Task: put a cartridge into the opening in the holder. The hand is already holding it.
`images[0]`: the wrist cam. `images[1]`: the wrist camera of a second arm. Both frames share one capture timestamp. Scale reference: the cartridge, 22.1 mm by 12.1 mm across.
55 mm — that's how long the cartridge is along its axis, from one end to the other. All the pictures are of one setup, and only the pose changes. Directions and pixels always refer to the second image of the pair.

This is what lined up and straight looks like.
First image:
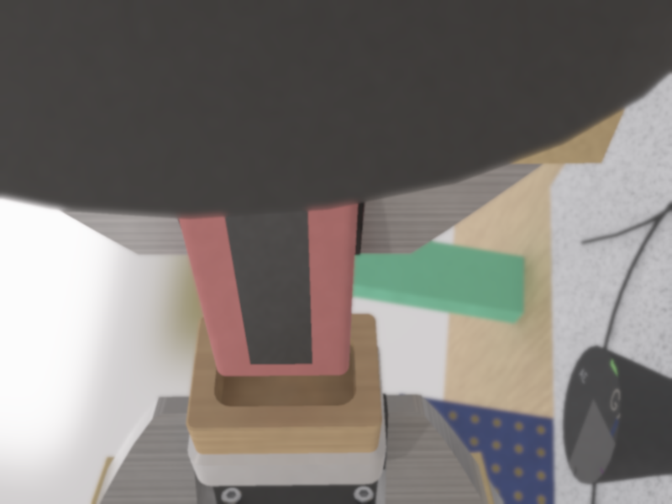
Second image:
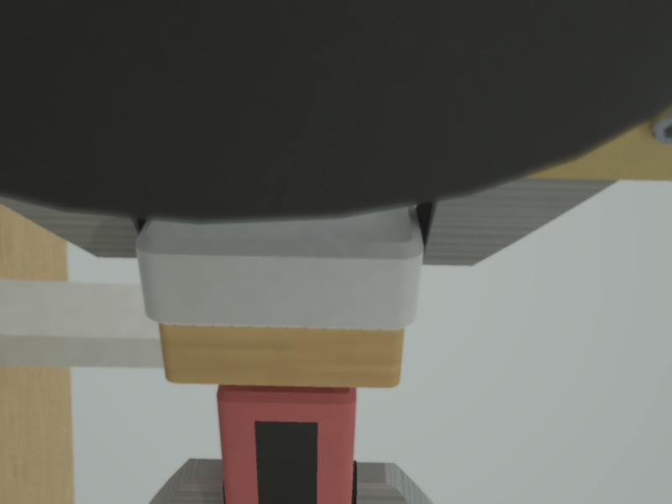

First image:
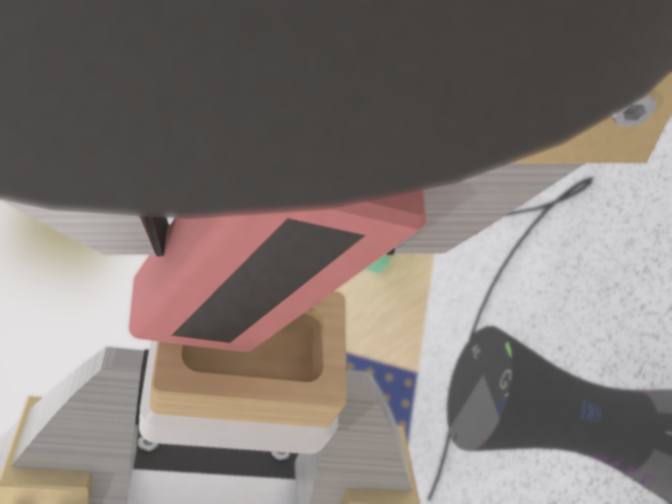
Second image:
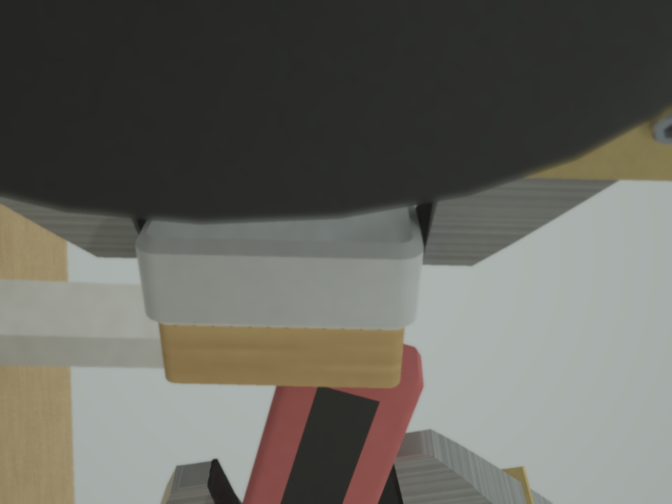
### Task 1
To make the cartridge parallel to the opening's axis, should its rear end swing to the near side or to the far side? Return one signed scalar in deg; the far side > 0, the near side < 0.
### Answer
5.8
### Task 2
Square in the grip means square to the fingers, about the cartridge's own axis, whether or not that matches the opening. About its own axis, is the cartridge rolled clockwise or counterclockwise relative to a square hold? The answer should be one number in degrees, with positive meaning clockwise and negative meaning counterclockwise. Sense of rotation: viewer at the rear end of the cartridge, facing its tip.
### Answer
-1.1
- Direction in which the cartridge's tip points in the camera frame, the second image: [0.27, -0.88, -0.40]

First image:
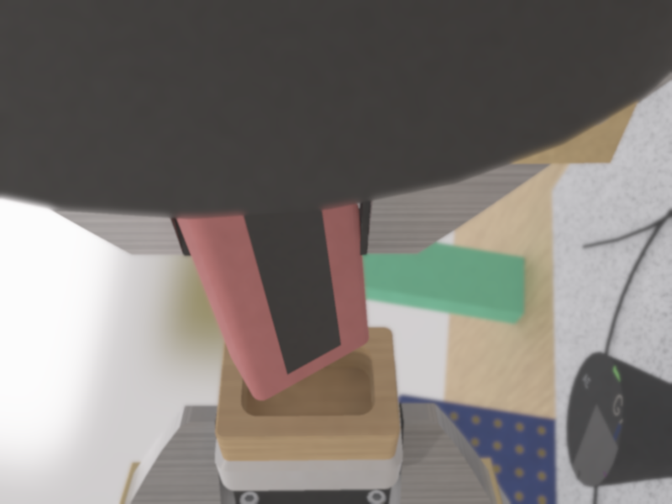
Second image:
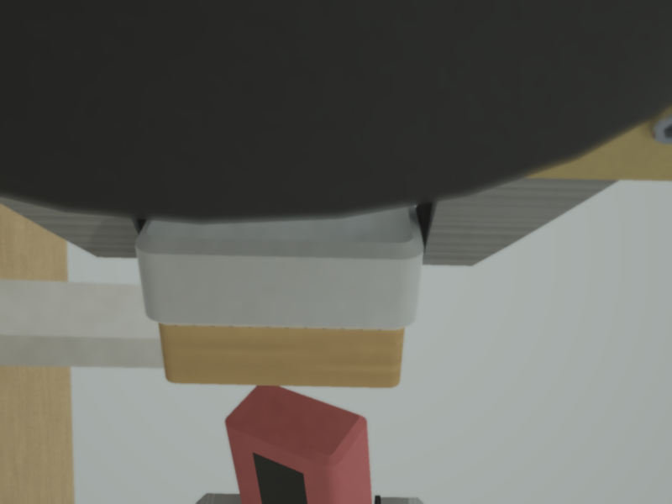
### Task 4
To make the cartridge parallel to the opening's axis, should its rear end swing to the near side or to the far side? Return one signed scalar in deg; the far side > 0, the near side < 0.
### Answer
-0.3
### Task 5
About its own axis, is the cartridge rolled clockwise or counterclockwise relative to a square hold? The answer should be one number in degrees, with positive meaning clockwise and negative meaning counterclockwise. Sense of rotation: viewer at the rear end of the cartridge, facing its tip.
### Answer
-29.6
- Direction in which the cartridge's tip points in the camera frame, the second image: [-0.07, -0.86, -0.51]
